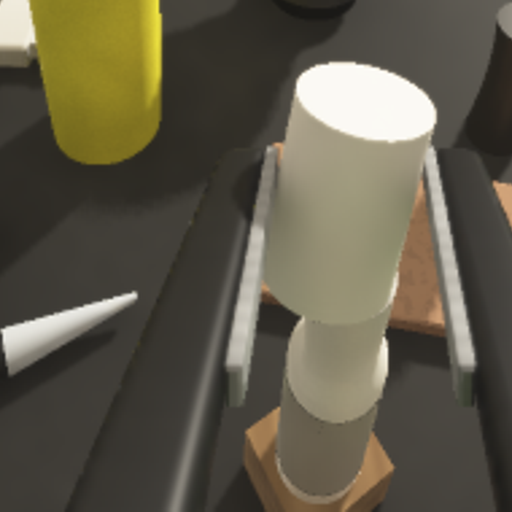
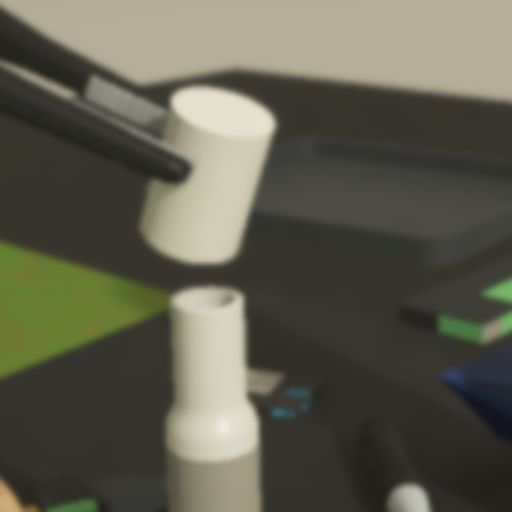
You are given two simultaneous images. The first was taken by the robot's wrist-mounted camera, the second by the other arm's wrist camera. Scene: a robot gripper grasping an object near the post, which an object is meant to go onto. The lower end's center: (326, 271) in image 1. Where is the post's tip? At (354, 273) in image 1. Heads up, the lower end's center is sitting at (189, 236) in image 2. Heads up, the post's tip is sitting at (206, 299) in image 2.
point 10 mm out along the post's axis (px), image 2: (204, 246)
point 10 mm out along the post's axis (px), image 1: (362, 235)

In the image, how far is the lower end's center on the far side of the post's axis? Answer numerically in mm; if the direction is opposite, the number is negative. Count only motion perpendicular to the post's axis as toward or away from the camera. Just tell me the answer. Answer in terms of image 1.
-6.2

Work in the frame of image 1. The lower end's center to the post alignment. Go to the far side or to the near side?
far side
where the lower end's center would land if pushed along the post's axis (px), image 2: (191, 287)

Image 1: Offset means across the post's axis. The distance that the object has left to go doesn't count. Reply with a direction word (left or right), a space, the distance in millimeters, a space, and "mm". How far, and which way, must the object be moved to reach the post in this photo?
right 4.0 mm

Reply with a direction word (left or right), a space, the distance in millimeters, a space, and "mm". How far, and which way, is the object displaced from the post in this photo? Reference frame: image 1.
left 4.0 mm
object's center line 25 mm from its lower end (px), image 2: (222, 116)

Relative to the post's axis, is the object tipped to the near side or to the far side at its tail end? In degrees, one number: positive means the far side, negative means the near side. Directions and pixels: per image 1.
21

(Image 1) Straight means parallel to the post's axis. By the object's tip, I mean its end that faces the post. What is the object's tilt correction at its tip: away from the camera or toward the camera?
The tip needs 21° away from the camera.
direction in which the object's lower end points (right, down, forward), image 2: [-0.26, 0.86, 0.44]
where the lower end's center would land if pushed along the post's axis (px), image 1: (319, 309)
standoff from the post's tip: 10.0 mm

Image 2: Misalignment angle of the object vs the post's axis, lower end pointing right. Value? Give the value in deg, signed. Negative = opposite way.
-15

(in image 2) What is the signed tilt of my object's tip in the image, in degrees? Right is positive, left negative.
-15°
